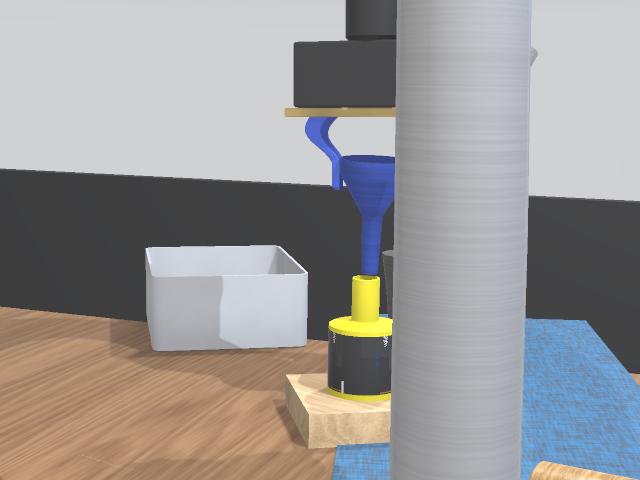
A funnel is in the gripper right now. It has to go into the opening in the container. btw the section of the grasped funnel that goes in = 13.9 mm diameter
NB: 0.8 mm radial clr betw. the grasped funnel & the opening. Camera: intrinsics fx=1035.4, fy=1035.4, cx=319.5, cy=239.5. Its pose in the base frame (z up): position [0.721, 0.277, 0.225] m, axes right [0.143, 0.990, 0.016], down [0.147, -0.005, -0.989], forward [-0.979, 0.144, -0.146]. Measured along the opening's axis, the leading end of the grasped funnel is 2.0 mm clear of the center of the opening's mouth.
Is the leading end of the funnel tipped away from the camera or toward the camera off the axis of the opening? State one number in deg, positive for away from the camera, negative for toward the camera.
3
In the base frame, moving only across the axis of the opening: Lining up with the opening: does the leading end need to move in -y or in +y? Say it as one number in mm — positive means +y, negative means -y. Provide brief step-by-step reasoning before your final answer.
Move right ≈ -2.1 mm, along [0.19, 0.98, 0.00]
Move away from the camera ≈ -8.0 mm, along [-0.98, 0.19, 0.00]
y: -2.1 × 0.98 + -8.0 × 0.19 = -3.6 mm
Answer: -3.6
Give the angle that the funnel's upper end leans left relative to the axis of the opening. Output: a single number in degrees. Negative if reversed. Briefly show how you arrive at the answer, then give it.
Leading end at (369, 272)
50 mm back along its center line: (373, 199)
If it were straight, that would be at (371, 199)
The difference has a component of 2.0 px right
At about 1.5 px/mm, that's 2.0 / 1.5 = 1.3 mm
Its upper end leans asin(1.3 / 50) = 1° that way, so its leading end points left
Answer: -1
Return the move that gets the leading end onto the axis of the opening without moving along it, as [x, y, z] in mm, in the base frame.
[7.4, -3.6, 0.0]
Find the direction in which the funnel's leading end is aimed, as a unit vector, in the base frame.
[-0.05, -0.02, -1.00]
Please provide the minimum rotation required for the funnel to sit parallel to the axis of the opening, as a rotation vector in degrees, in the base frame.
[1, -3, 0]
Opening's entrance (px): (366, 277)
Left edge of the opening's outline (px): (354, 277)
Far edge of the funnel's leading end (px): (369, 270)
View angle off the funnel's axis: 77°
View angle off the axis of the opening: 80°
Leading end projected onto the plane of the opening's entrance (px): (369, 275)
